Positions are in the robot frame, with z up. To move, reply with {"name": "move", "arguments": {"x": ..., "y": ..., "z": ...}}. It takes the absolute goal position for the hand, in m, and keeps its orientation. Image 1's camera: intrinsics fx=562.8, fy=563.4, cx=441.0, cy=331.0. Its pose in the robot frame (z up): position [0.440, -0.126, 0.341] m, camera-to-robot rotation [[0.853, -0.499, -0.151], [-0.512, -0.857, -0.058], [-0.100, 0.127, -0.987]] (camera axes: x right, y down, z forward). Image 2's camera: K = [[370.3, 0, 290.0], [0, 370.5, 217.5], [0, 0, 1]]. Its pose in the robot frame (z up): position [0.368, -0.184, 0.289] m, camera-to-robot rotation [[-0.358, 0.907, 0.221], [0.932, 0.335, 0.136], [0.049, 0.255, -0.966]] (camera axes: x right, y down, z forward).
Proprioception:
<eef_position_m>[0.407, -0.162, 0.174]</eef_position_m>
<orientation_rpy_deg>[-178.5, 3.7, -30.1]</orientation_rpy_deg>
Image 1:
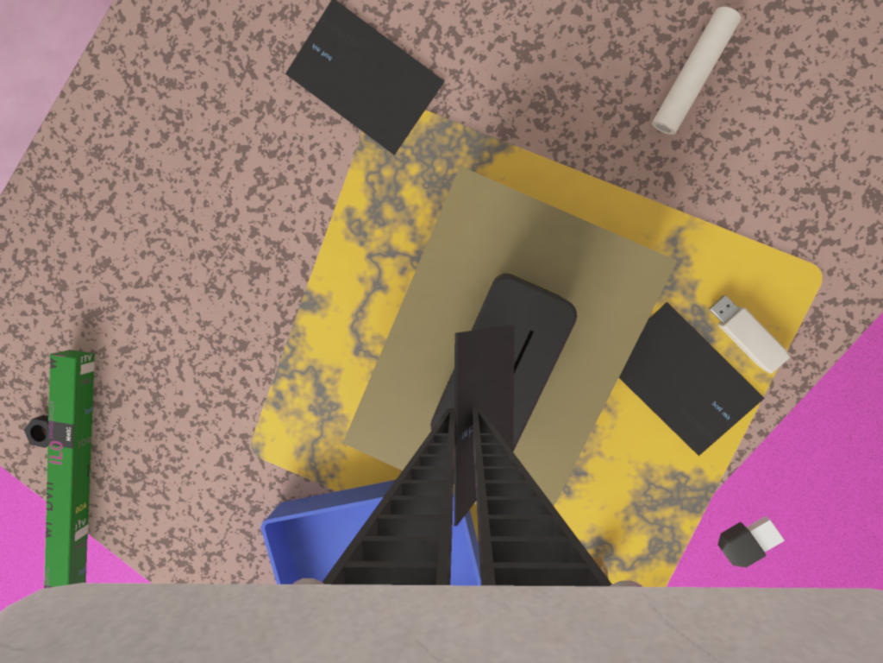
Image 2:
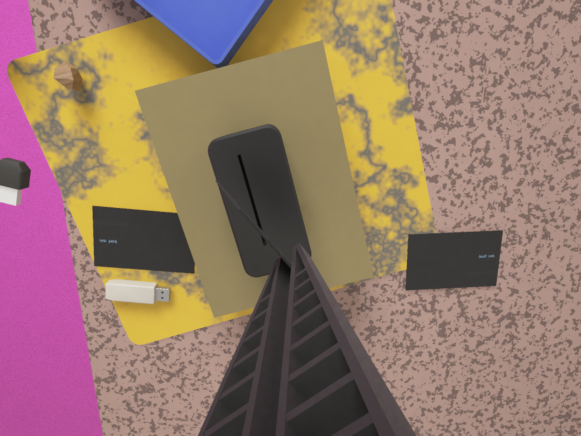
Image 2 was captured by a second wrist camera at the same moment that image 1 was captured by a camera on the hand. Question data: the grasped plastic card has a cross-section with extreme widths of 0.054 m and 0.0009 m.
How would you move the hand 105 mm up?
{"name": "move", "arguments": {"x": 0.407, "y": -0.162, "z": 0.279}}

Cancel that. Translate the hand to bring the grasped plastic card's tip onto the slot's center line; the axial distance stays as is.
{"name": "move", "arguments": {"x": 0.404, "y": -0.164, "z": 0.174}}
